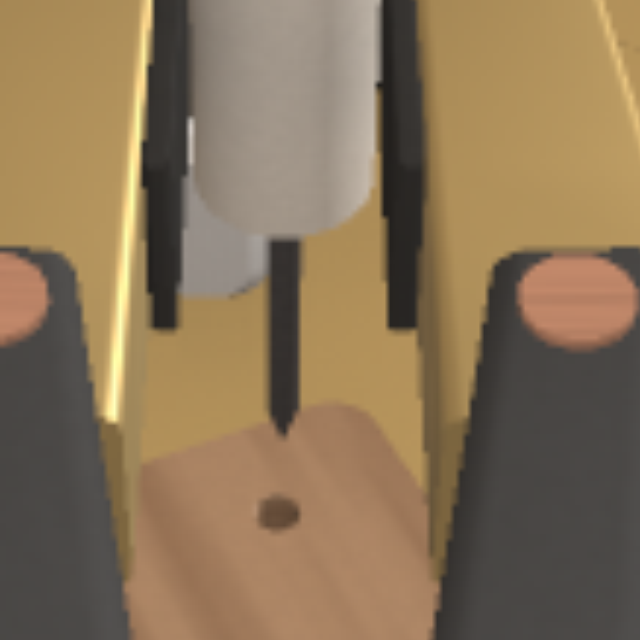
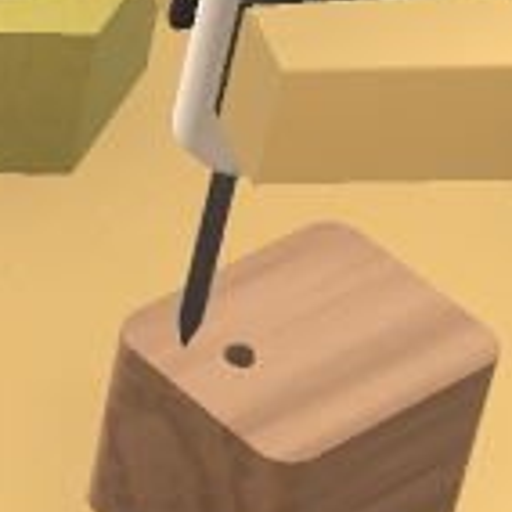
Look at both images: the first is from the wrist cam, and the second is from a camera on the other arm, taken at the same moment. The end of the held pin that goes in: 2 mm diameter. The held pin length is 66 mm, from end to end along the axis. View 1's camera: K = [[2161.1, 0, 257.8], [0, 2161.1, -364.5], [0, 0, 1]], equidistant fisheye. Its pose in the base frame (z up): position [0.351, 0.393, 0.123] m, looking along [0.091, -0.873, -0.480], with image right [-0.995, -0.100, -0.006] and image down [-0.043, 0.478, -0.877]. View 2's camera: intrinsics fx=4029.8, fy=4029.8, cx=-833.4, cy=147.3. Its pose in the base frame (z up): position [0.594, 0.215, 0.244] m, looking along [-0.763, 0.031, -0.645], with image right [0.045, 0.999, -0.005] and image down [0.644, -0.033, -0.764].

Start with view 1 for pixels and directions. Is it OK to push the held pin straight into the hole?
No. Shift the held pin 4.9 mm nearer to the camera. Then guide it straight in.
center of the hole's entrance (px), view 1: [276, 512]
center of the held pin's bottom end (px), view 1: [282, 437]
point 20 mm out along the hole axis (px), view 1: [276, 283]
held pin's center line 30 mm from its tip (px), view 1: [284, 71]
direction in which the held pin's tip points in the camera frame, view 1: [0.00, 0.87, 0.50]
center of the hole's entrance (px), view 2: [241, 355]
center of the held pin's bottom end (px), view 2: [183, 346]
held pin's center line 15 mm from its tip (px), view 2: [217, 206]
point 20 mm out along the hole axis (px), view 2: [283, 168]
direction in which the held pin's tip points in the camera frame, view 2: [-0.01, 0.77, 0.64]
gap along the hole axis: 1.2 mm
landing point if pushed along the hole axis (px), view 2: [181, 357]
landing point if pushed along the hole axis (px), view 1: [282, 450]
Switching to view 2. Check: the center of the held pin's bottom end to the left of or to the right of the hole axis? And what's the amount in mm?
left, 4.5 mm
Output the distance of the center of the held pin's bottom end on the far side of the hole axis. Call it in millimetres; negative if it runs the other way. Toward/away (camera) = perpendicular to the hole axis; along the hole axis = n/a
-1.9
